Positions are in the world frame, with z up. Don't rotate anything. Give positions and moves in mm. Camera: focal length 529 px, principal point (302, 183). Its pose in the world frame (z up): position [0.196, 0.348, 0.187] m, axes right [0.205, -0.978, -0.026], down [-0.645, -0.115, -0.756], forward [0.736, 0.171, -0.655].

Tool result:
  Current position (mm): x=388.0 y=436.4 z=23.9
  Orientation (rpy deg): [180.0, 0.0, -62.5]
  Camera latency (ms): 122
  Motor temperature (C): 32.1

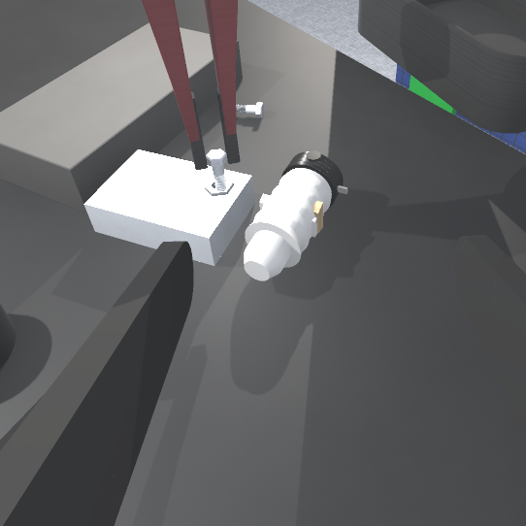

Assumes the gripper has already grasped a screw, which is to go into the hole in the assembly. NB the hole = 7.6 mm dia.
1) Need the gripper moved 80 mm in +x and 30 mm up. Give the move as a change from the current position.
x=80.0 y=0.0 z=30.0
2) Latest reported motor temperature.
32.1 C
